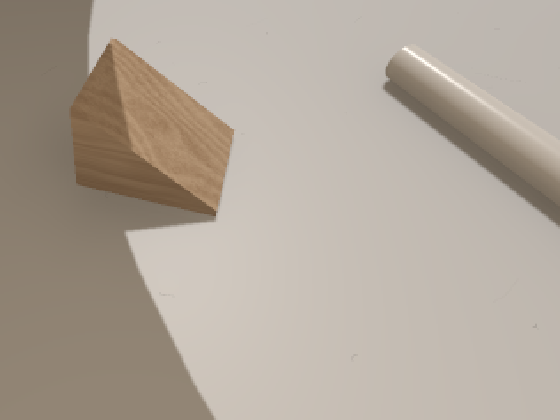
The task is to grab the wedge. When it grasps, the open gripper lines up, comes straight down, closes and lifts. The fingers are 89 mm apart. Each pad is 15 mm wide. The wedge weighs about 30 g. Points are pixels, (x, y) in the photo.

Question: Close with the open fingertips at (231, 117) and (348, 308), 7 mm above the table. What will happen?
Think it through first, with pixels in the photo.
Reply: Way in: a finger hits the wedge at (215, 116).
Answer: A finger hits the wedge on the way in.
